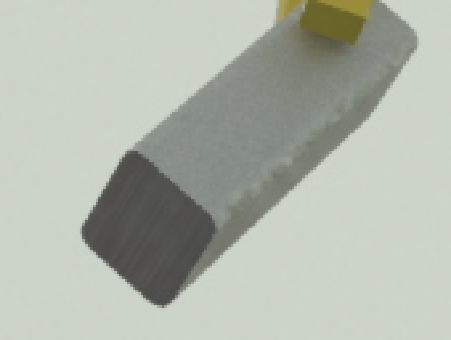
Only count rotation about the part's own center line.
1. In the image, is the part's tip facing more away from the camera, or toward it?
Toward

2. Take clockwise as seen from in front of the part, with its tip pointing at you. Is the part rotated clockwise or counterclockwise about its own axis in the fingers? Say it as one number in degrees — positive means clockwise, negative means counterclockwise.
7

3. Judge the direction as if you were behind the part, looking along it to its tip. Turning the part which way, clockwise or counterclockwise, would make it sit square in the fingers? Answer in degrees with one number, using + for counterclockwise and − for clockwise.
-7

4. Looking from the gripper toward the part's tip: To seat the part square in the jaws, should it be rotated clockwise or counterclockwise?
Clockwise
